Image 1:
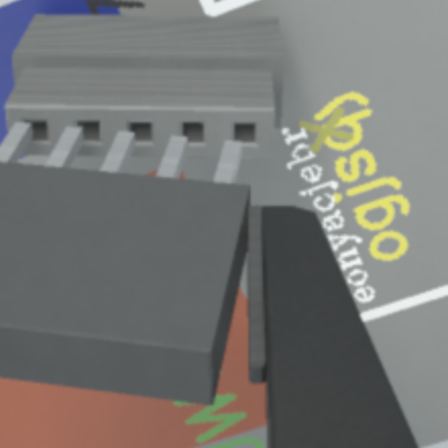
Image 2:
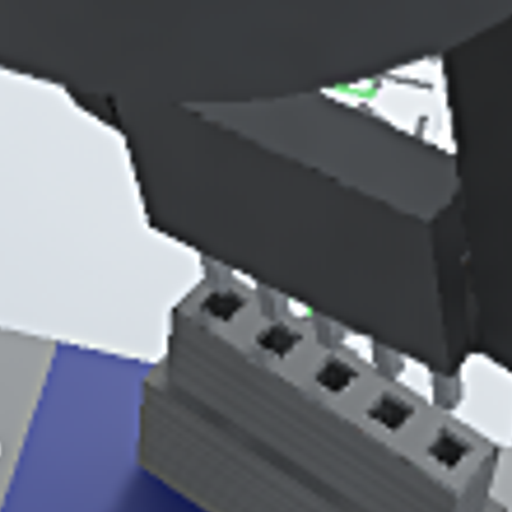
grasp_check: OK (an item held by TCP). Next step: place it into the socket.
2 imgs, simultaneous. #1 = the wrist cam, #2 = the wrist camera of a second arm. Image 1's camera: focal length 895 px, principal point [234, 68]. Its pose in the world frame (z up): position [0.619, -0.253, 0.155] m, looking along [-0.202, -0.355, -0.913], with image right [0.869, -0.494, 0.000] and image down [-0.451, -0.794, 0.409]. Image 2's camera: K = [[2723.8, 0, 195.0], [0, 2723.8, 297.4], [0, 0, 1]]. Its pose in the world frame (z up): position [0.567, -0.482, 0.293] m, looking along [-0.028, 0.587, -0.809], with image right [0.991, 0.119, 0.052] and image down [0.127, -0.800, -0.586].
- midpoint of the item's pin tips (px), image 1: [127, 138]
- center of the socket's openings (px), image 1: [140, 133]
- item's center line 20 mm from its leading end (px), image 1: [86, 227]
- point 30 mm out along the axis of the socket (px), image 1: [117, 249]
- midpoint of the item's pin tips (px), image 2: [332, 341]
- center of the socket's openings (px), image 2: [334, 375]
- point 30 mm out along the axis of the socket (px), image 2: [360, 217]
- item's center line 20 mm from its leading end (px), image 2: [311, 238]
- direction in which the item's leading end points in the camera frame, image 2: [0.15, 0.58, 0.80]
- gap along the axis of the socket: 4.0 mm
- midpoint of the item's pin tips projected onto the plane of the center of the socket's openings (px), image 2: [329, 361]
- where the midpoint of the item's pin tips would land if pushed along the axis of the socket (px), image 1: [130, 125]
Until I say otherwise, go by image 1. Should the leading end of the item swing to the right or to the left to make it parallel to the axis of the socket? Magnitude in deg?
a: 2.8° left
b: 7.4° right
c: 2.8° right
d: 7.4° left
d
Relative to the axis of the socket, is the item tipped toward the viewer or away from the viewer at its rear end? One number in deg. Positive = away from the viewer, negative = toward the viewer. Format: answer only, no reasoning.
9.3
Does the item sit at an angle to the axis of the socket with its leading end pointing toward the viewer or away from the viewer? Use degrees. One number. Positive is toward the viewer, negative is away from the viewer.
9.3
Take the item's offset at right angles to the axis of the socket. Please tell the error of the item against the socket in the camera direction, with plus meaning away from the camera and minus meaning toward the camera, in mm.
-0.9 mm
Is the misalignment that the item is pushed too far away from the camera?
No
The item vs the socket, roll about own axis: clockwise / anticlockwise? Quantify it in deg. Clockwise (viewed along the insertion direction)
0.8° anticlockwise
